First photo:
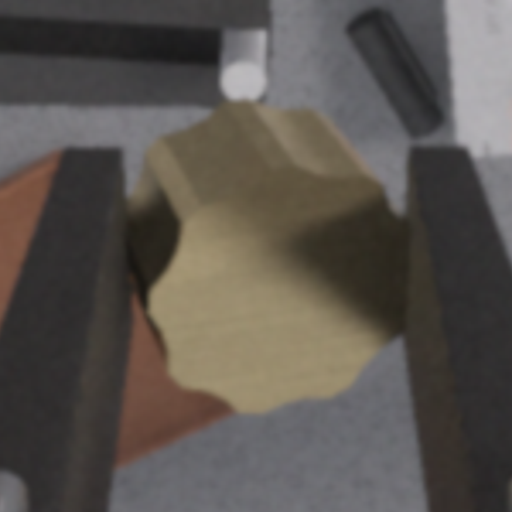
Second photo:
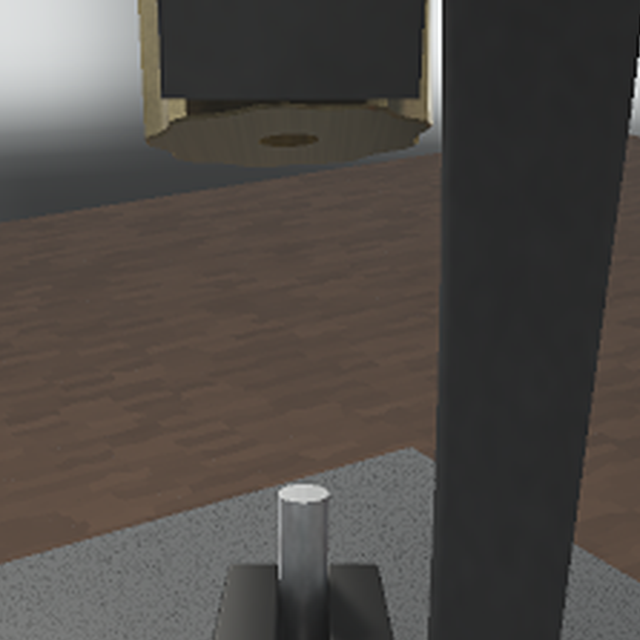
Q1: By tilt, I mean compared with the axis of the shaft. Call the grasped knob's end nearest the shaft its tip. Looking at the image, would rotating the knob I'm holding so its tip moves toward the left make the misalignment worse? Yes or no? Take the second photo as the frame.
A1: No

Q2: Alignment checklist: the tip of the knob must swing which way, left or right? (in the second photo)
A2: left

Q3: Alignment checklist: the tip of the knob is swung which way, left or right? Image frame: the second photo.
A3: right

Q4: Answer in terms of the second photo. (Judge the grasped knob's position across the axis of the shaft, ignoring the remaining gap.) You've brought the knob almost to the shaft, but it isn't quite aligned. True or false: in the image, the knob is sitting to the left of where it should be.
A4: True

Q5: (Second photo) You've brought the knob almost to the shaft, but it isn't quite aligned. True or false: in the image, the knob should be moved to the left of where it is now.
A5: False

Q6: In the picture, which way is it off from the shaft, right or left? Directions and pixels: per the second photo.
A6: left

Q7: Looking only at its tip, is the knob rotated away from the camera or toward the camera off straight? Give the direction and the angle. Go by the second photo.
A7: Toward the camera, 17°
